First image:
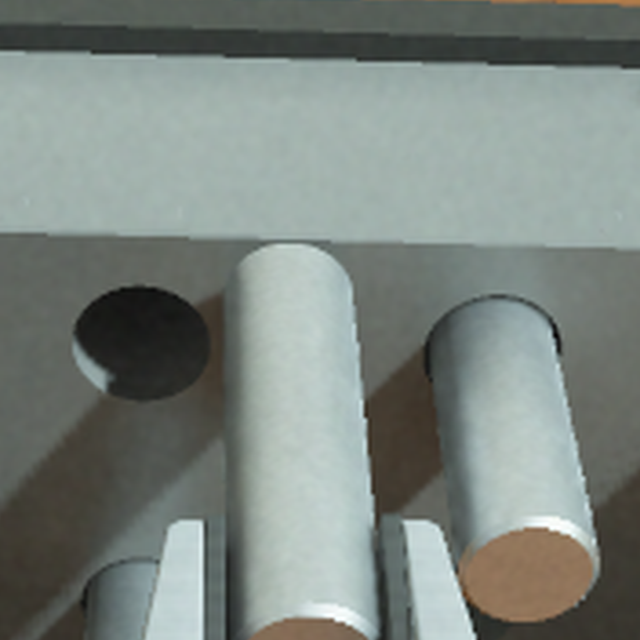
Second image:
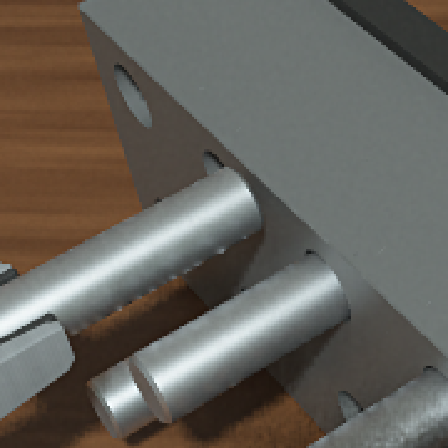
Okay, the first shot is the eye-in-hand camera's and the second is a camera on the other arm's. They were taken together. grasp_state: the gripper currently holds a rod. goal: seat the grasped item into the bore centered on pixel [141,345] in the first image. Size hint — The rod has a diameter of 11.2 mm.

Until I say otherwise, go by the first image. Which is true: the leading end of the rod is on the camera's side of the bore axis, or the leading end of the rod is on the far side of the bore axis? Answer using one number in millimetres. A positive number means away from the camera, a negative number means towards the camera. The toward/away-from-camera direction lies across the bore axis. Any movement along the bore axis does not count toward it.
-7
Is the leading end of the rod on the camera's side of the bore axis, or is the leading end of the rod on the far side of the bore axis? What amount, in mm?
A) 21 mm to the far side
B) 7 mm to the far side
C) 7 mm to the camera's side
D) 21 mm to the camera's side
C
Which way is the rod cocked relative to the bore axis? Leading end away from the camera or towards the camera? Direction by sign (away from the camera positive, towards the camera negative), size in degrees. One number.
0.0
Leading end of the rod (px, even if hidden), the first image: (287, 295)
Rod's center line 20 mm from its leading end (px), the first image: (294, 436)
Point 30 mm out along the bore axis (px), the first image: (128, 566)
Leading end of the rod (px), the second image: (245, 197)
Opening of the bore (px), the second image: (223, 184)
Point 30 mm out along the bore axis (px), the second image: (50, 276)
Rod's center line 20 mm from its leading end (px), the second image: (128, 261)
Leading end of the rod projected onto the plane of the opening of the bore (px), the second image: (255, 191)
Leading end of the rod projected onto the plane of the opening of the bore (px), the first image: (287, 284)
